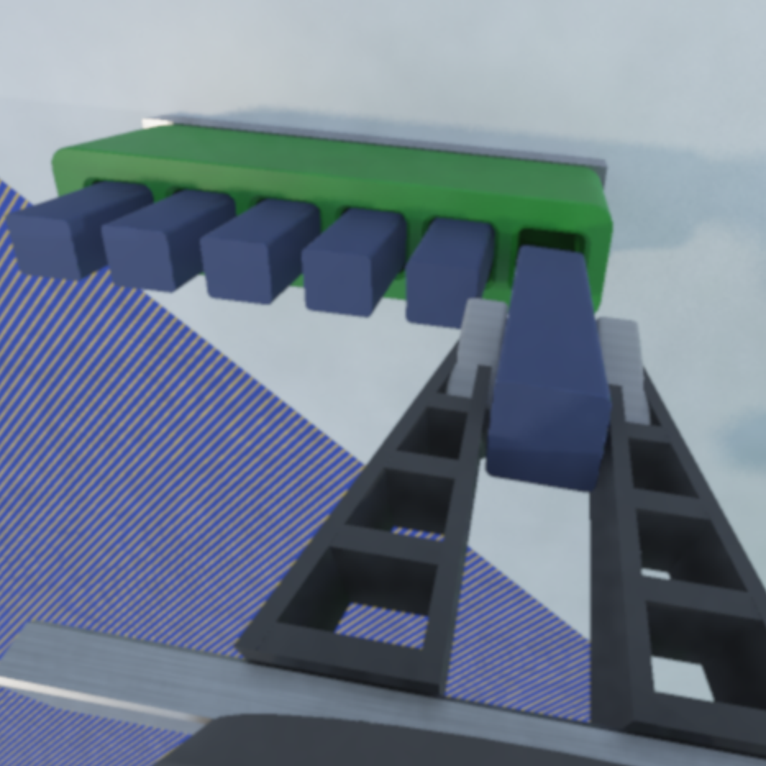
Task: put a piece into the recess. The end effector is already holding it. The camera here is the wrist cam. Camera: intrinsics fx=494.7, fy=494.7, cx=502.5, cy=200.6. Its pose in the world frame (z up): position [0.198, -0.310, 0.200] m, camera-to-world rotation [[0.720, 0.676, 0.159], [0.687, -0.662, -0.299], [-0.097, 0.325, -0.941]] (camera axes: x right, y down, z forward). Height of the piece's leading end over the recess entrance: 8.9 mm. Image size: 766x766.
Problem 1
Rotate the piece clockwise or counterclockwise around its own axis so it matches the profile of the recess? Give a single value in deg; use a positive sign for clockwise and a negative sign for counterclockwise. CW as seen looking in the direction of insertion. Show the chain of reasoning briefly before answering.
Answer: Across its leading end, its midline runs from (516, 275) to (580, 284)
Matched to the recess, that would run from (516, 275) to (580, 283)
So it's rolled about 1° clockwise
Answer: -1

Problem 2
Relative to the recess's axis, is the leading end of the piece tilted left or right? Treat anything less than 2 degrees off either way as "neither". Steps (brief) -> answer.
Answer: Leading end at (548, 279)
50 mm back along its center line: (546, 372)
If it were straight, that would be at (545, 391)
The difference has a component of 1.0 px right
At about 4.8 px/mm, that's 1.0 / 4.8 = 0.2 mm
Its back end leans asin(0.2 / 50) = 0° that way
Answer: neither

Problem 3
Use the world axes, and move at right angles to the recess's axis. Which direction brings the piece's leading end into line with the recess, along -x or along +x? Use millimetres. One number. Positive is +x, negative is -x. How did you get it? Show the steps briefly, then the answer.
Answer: Move right ≈ 0.0 mm, along [0.72, 0.70, 0.00]
Move farther from the camera ≈ -0.9 mm, along [0.70, -0.72, 0.00]
x: 0.0 × 0.72 + -0.9 × 0.7 = -0.6 mm
Answer: -0.6

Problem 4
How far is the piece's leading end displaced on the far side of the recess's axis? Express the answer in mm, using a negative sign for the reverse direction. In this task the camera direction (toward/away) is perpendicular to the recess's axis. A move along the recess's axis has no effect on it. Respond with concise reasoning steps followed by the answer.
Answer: Leading end at (548, 279), recess at (548, 263)
Gap along the axis ≈ 8.9 mm
Pushed straight in, it lands at (548, 266)
Its miss has a component of 2.7 px farther from the camera
Scale that way ≈ 2.8 px/mm
Offset = 2.7 / 2.8 = 1.0 mm
Answer: 1.0

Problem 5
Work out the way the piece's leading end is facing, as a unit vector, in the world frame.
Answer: [0.06, -0.07, -1.00]

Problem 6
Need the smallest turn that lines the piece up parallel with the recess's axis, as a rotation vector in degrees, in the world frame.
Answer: [4, 4, 0]

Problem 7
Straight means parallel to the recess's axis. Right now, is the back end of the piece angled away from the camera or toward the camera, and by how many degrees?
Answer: Toward the camera, 5 degrees

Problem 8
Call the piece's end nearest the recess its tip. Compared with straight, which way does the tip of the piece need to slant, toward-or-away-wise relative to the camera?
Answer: Toward the camera
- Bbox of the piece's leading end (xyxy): [512, 244, 585, 313]
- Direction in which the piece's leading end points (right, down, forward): [0.09, -0.24, 0.97]
